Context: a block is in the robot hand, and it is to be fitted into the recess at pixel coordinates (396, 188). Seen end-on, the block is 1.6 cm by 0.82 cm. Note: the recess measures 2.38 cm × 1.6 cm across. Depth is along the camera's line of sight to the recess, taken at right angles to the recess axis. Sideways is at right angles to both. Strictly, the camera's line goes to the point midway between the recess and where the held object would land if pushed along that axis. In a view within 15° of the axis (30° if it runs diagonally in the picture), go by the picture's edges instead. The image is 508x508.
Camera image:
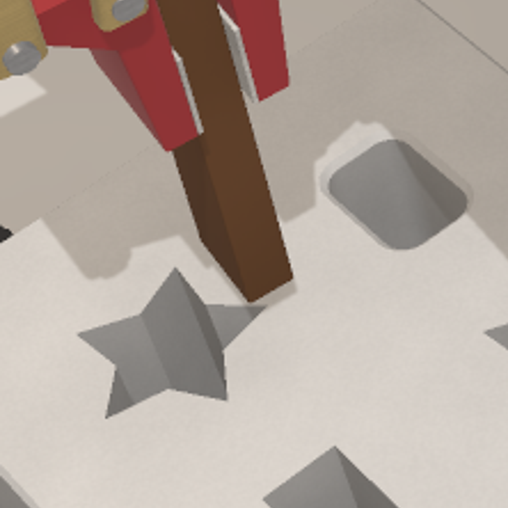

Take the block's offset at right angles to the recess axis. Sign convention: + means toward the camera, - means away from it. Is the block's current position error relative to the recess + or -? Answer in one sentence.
The error is +.

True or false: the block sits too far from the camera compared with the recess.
False

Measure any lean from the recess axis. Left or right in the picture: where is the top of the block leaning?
Right

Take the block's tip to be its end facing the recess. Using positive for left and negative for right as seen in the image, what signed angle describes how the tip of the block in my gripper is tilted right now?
2°

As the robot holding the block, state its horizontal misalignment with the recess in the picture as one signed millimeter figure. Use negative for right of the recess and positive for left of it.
+26 mm

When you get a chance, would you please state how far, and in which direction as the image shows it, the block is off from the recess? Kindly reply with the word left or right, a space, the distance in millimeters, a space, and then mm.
left 26 mm

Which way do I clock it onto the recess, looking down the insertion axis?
Counterclockwise

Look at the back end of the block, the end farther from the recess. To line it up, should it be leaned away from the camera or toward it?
Away

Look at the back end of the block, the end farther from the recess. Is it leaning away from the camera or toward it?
Toward it

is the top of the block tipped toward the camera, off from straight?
yes
